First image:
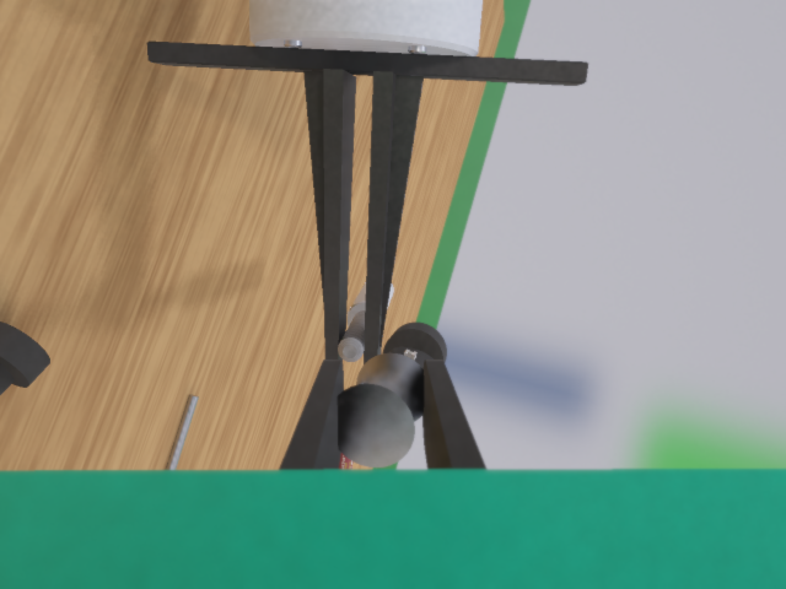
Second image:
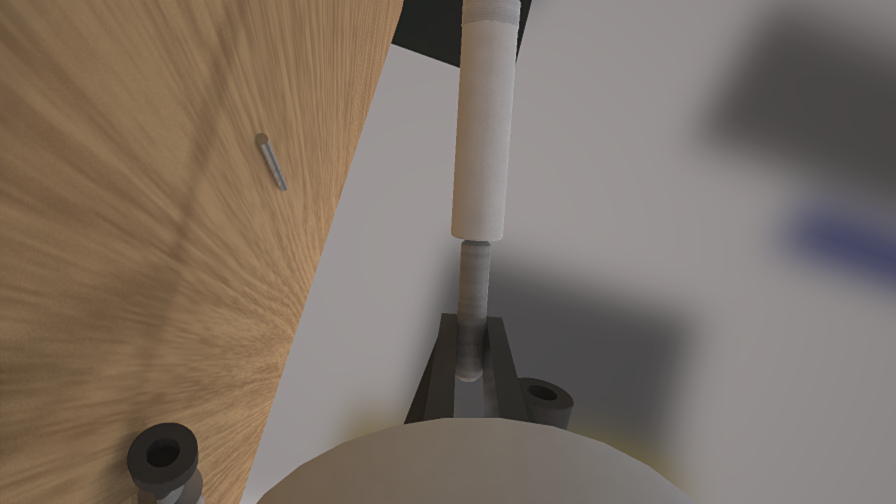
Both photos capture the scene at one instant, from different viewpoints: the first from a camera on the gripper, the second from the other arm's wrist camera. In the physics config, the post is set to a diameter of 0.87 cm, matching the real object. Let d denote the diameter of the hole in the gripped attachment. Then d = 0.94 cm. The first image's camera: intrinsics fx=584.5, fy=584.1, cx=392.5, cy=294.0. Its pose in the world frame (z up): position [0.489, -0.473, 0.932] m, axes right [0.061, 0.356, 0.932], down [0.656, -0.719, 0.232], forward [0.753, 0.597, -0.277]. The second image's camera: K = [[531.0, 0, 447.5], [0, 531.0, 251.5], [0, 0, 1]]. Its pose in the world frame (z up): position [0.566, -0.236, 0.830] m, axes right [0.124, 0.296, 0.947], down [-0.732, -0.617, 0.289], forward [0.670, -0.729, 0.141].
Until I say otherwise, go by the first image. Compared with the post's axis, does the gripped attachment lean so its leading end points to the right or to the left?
Right

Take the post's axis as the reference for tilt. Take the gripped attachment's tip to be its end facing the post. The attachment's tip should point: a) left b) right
a

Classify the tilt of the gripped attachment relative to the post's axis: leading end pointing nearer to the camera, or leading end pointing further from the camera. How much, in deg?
Nearer, 3.0°

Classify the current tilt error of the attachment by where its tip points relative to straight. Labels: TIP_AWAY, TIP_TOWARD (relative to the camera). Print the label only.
TIP_TOWARD

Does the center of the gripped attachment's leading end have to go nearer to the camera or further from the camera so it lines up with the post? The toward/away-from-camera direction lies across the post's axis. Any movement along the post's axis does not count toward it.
Further

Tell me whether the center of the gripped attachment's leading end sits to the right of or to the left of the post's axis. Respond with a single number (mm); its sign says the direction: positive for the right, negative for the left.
21.4

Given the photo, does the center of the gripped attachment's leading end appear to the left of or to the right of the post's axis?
Right
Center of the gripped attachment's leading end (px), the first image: x=417, y=350
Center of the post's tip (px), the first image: x=349, y=351
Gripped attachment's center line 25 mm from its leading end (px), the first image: x=401, y=376
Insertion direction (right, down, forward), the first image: [0.06, -0.20, 0.98]
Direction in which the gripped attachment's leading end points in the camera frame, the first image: [0.22, -0.21, 0.95]
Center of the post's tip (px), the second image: x=467, y=378
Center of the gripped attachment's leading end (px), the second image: x=542, y=392
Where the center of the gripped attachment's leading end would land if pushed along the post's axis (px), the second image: x=542, y=387
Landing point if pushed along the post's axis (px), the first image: x=417, y=349
